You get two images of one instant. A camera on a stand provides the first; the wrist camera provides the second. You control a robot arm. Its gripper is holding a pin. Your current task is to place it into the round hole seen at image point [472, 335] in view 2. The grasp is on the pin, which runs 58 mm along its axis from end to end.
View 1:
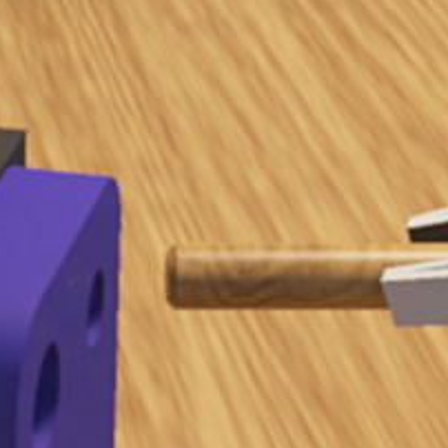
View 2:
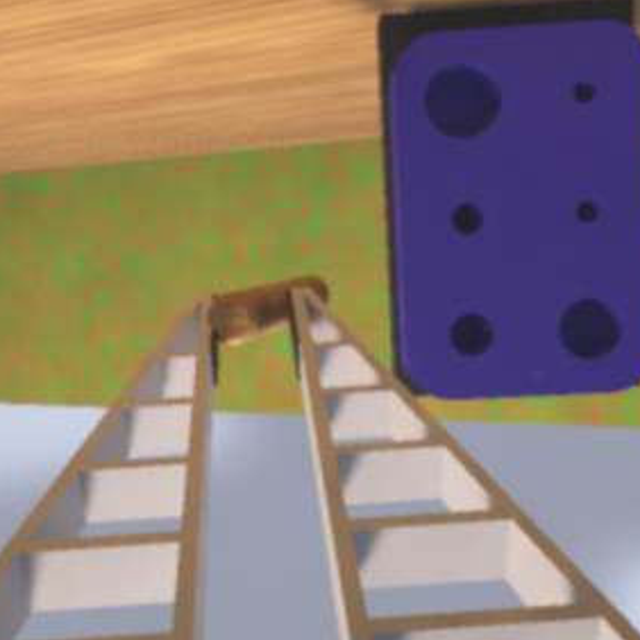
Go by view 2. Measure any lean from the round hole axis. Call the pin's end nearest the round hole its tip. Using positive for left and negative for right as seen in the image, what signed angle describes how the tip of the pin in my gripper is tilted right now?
-16°
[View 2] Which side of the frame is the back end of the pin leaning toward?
Left
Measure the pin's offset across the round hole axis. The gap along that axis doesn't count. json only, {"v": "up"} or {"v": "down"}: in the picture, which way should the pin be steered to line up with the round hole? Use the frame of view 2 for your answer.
{"v": "down"}
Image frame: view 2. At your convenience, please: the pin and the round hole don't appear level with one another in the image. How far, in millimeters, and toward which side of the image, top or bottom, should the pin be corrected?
Toward the bottom, 10.6 mm
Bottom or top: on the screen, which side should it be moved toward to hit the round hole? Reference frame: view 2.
bottom
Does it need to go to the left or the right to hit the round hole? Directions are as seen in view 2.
right
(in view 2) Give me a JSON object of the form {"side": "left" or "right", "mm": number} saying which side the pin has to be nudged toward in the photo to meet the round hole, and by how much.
{"side": "right", "mm": 41.8}
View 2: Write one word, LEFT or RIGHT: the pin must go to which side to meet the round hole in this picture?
RIGHT
